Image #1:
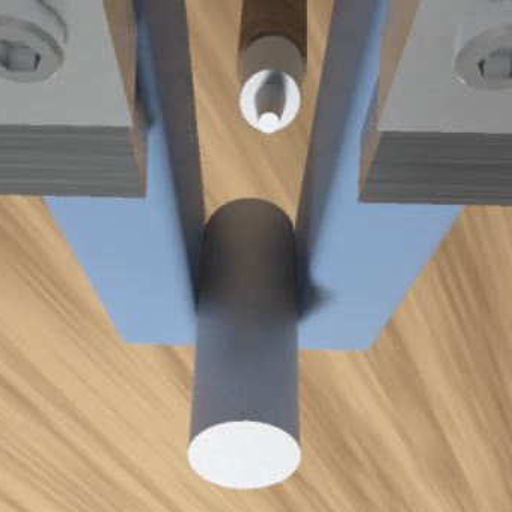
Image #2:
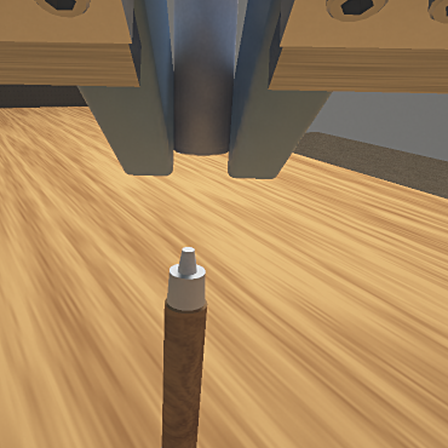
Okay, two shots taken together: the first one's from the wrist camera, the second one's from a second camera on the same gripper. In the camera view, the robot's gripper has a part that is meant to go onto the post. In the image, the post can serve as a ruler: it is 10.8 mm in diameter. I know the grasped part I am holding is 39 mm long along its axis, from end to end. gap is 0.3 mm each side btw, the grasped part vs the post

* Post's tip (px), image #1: (268, 122)
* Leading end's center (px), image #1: (249, 238)
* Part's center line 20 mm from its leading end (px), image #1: (246, 338)
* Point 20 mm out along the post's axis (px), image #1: (264, 201)
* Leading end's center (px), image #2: (201, 150)
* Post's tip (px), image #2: (188, 249)
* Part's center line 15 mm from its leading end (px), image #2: (203, 81)
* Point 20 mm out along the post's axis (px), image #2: (192, 172)
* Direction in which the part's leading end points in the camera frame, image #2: [-0.01, 0.88, 0.48]
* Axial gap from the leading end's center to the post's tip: 25 mm
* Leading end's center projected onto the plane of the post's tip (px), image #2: (196, 245)
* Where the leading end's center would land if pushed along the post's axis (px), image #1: (255, 139)
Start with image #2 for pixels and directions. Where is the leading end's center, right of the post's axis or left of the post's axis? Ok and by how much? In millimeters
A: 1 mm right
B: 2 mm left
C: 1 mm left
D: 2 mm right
D
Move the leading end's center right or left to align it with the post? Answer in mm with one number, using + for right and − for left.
-2
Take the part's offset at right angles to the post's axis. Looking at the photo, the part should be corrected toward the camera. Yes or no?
Yes
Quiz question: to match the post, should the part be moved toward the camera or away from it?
Toward it
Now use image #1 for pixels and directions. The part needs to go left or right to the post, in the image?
Right
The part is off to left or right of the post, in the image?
Left
